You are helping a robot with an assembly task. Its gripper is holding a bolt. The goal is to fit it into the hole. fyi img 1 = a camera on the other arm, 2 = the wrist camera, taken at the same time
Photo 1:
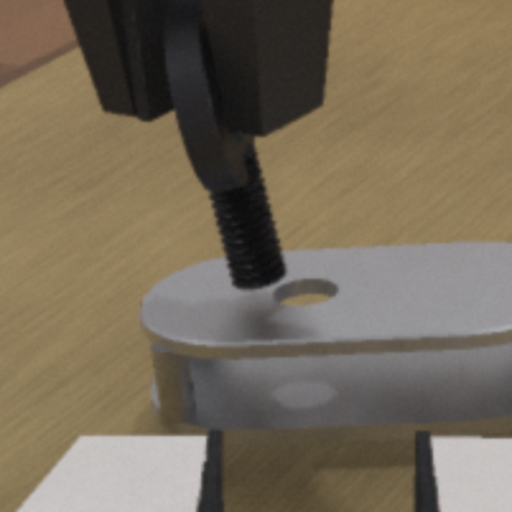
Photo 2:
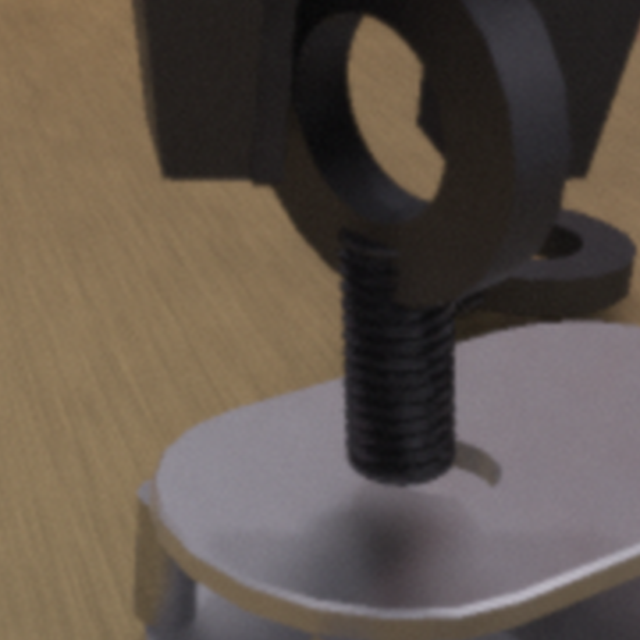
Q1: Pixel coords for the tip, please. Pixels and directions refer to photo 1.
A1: (260, 279)
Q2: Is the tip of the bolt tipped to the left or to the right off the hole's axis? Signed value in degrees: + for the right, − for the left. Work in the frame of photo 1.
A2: 7
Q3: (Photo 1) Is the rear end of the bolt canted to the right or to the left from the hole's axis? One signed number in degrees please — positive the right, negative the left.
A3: -7
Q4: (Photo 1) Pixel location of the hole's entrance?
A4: (305, 292)
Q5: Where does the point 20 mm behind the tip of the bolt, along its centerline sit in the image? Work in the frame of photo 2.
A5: (395, 209)
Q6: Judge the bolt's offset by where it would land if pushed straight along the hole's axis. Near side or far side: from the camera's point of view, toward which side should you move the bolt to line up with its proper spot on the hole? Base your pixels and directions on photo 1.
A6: Far side
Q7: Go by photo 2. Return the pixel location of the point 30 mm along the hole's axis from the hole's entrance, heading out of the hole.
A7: (483, 84)
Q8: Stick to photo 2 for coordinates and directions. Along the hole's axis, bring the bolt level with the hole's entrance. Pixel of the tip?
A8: (396, 493)
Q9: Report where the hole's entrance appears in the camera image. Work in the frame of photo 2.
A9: (439, 465)
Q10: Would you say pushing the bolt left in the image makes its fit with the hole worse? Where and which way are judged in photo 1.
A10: Yes
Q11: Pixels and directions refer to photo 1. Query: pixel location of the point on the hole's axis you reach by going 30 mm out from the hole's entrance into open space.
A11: (282, 84)
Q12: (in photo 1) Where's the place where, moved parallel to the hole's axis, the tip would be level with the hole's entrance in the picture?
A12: (262, 298)
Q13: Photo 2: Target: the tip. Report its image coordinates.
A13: (400, 458)
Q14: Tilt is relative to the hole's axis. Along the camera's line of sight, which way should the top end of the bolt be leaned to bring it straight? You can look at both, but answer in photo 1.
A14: Toward the camera
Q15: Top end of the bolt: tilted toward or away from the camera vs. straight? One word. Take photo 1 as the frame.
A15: away
